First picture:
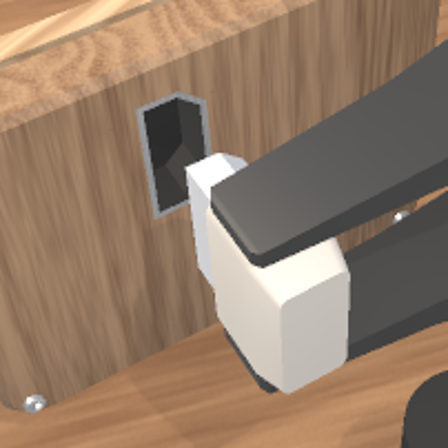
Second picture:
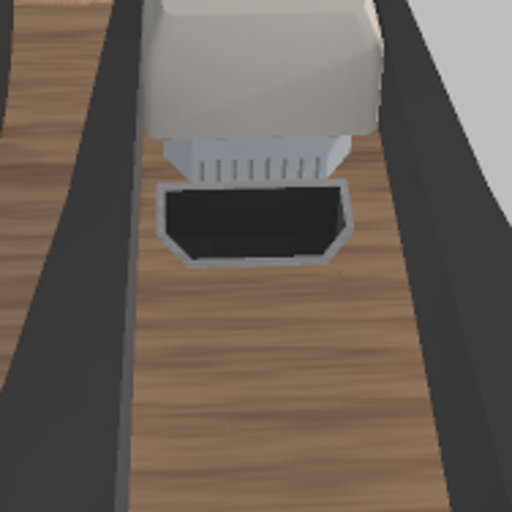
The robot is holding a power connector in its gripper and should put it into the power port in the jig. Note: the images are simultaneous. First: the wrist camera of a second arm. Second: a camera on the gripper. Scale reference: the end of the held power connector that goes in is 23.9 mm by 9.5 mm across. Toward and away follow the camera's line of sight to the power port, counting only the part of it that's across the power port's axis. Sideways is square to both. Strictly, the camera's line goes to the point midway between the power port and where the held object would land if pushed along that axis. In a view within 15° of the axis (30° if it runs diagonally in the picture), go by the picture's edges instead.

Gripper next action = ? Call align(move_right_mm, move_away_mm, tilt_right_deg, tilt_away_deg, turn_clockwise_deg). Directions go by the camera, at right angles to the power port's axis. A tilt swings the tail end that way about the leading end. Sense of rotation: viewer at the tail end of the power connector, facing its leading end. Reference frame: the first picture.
align(0.0, 0.0, 0, 0, 0)
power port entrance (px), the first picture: [178, 153]
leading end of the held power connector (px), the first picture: [218, 206]
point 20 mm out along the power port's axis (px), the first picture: [239, 234]
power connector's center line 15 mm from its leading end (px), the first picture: [268, 272]
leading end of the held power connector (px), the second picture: [256, 148]
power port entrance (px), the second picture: [254, 222]
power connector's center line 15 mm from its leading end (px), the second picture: [259, 59]
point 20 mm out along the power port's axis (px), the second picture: [257, 110]
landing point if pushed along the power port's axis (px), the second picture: [254, 222]
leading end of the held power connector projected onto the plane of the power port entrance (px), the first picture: [178, 153]
